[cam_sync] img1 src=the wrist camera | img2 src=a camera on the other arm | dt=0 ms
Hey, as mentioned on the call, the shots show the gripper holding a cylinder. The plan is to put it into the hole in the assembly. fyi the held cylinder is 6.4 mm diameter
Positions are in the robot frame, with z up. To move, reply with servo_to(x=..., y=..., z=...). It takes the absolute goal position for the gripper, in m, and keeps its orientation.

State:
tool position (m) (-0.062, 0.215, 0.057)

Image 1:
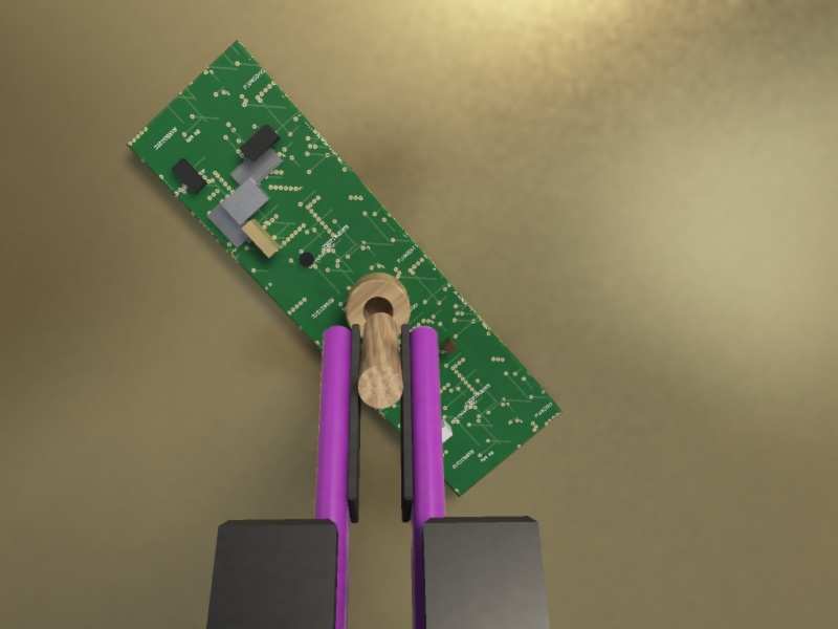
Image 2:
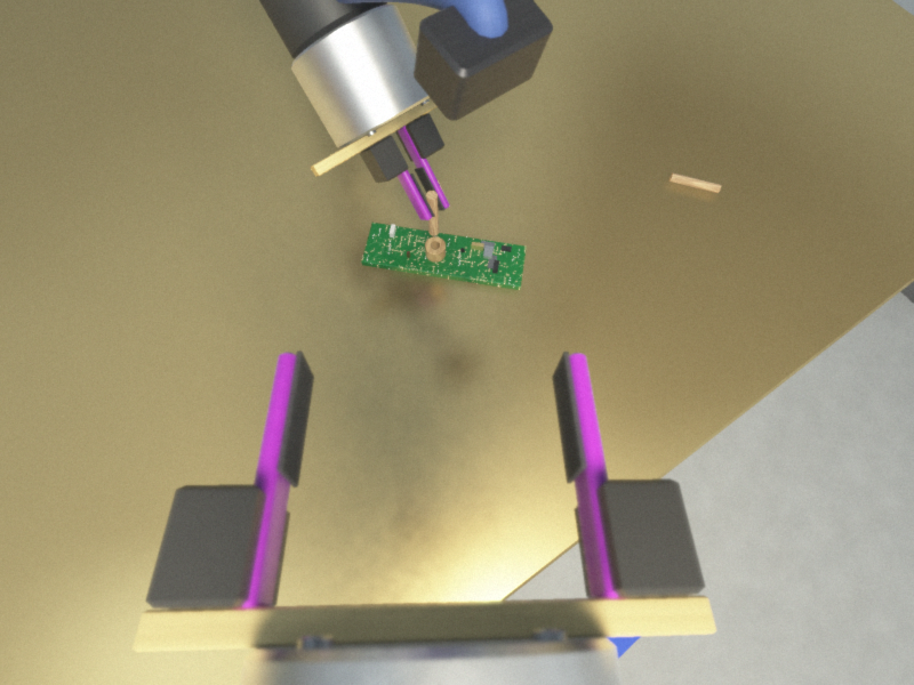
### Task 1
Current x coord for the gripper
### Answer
-0.062 m
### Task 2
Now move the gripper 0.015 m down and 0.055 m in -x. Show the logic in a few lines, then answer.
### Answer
Now at (-0.062, 0.215, 0.057)
Move by (-0.055, 0.000, -0.015)
x: -0.062 - 0.055 = -0.117
y: 0.215 + 0.000 = 0.215
z: 0.057 - 0.015 = 0.042
Answer: servo_to(x=-0.117, y=0.215, z=0.042)
